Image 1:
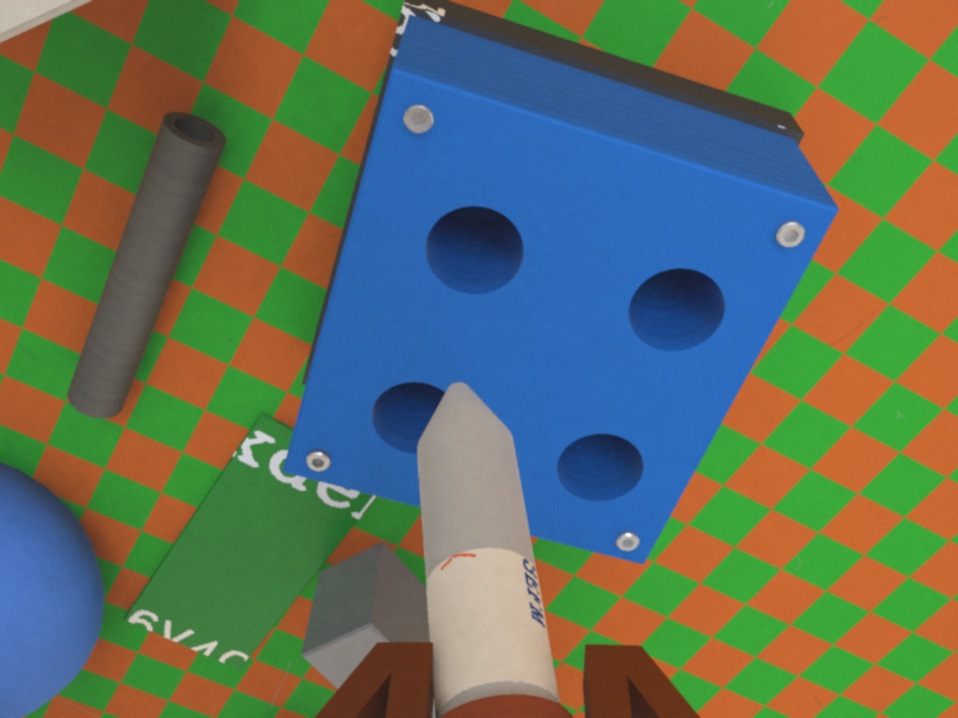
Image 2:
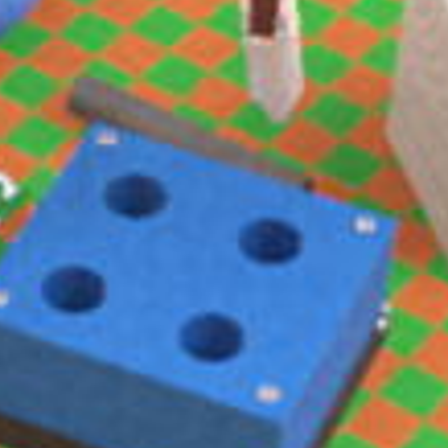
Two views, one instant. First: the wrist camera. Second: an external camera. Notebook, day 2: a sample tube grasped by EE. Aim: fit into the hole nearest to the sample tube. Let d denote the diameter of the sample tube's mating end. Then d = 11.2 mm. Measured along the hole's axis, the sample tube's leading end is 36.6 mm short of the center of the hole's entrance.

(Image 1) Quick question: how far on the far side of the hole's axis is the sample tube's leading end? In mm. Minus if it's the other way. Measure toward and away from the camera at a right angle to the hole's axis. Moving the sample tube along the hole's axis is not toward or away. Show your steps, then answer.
Image 1: tip at (458, 390), hole at (474, 251)
Image 2: tip at (279, 117), hole at (269, 241)
Let g be the gap along the axis, d the offset away from image 1's camera, and s the offset to the right in image 1
s ≈ -0.8 mm
In image 1 it looks 17.1 mm out along the axis: 0.45 g + 0.89 d + 0.01 s = 17.1
In image 2 it looks 26.6 mm out along the axis: 0.71 g + 0.06 d - 0.7 s = 26.6
Solving: g = 36.6 mm, d = 0.7 mm
Answer: +0.7
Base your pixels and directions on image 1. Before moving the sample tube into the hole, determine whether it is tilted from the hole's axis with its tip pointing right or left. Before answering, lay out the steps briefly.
Tip at (458, 390)
30 mm back along its center line: (483, 589)
If it were straight, that would be at (445, 563)
The difference has a component of 40.1 px right
At about 10.11 px/mm, that's 40.1 / 10.11 = 4.0 mm
Its rear end leans asin(4.0 / 30) = 8° that way, so its tip points left
Answer: left
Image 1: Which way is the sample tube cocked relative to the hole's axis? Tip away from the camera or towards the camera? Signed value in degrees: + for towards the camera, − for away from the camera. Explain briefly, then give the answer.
If it were straight, the sample tube would be seen about 34° from end-on
It's seen about 42° from end-on
Its rear end leans 42 - 34 = 8° away from the camera, so its tip points towards the camera
Answer: +8
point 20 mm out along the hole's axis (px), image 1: (470, 317)
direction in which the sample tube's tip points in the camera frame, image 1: [-0.10, -0.64, 0.77]
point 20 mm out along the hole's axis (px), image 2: (276, 176)
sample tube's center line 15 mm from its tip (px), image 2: (274, 71)
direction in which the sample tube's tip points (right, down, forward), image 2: [0.15, 0.58, 0.80]
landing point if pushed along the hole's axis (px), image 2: (266, 238)
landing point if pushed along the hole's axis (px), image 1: (468, 255)
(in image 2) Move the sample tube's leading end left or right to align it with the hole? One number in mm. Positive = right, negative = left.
+0.7
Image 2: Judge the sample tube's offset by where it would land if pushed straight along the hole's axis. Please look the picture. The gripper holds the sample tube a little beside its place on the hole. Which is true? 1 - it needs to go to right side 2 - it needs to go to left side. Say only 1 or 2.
1
